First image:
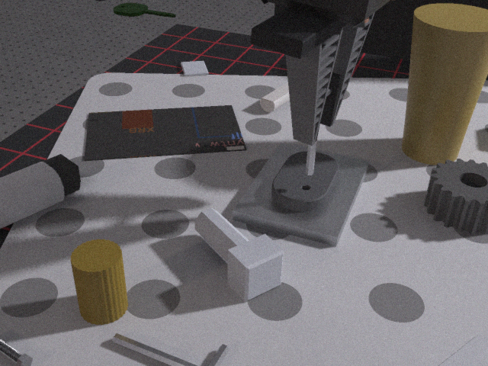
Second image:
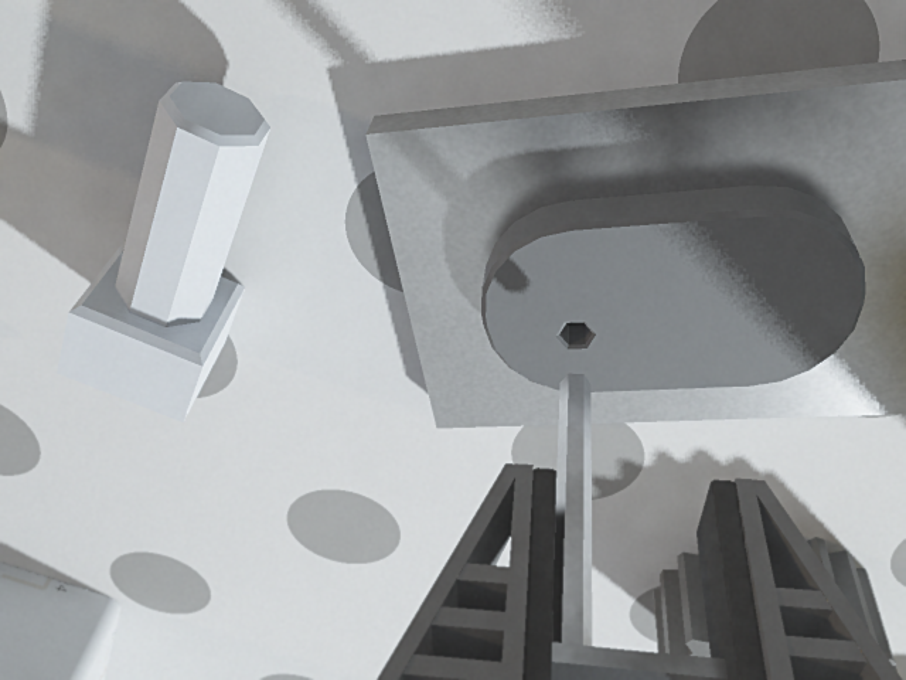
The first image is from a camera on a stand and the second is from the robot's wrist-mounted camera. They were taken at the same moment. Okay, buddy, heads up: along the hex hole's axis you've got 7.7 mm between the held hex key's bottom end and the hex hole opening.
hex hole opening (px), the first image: x=305, y=187
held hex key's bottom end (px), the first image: x=309, y=173
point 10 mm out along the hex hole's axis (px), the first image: x=307, y=169
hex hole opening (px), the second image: x=575, y=335
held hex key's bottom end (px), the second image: x=575, y=382
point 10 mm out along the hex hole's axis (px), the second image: x=575, y=388
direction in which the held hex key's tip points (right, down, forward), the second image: [0.12, -0.63, 0.77]
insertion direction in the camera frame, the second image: [0.12, -0.63, 0.77]
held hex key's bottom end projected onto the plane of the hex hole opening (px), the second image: x=576, y=342
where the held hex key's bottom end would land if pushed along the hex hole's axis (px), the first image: x=308, y=187
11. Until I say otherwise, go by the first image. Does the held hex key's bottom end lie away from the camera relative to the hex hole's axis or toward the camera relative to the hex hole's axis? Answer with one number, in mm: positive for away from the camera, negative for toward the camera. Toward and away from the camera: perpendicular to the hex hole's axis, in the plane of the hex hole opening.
-0.3
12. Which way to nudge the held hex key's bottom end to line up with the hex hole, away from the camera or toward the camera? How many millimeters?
away, 0.3 mm
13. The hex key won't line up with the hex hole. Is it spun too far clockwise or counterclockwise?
It's spun 8° too far clockwise.
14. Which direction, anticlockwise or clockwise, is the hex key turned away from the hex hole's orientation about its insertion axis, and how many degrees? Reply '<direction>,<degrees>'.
clockwise,8
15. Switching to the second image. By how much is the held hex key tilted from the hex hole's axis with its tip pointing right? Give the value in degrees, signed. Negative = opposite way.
0
